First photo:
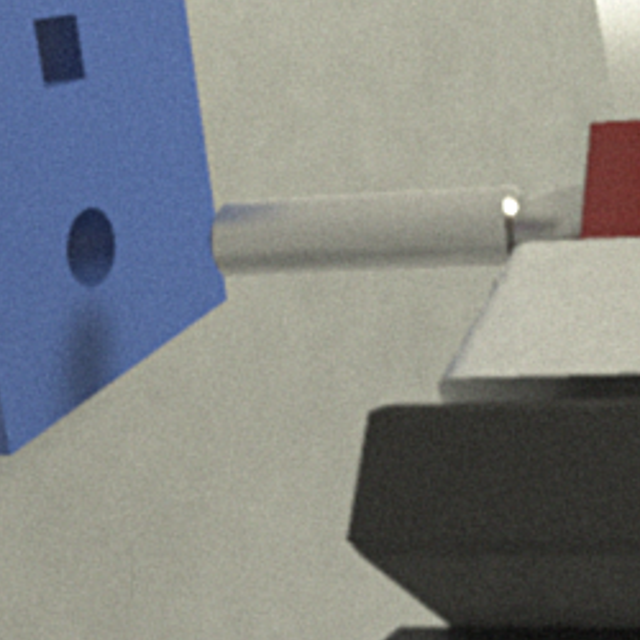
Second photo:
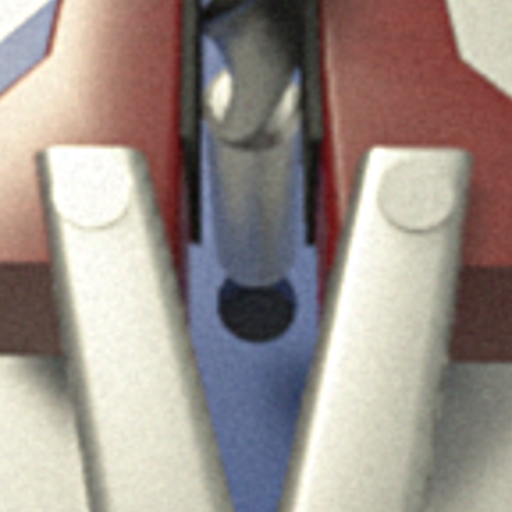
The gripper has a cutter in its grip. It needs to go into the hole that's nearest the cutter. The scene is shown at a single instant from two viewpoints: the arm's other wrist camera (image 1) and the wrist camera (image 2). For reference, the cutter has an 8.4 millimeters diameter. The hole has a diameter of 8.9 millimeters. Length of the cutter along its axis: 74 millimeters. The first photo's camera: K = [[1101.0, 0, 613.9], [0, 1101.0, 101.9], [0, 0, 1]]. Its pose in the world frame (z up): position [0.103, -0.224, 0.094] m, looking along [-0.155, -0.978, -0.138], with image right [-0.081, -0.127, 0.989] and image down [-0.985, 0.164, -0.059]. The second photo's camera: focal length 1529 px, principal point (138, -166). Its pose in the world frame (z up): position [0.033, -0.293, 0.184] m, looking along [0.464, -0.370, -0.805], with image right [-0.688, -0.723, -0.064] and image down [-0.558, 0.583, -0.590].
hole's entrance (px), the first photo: (91, 247)
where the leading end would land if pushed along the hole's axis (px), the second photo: (256, 301)
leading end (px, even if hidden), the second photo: (255, 249)
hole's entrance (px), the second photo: (256, 303)
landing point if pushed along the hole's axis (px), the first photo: (92, 245)
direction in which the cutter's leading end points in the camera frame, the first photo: [-0.99, 0.06, 0.14]
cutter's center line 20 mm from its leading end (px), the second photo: (253, 167)
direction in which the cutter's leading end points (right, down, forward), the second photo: [0.07, 0.59, 0.80]
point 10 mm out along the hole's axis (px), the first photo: (175, 243)
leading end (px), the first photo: (224, 239)
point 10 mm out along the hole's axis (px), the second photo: (256, 270)

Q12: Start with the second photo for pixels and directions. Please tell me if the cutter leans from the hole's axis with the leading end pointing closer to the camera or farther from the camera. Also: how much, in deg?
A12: 0 degrees

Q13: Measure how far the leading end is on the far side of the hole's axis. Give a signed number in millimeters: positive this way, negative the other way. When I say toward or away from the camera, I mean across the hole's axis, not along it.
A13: 0.2
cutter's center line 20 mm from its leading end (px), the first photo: (400, 231)
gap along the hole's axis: 15.6 mm
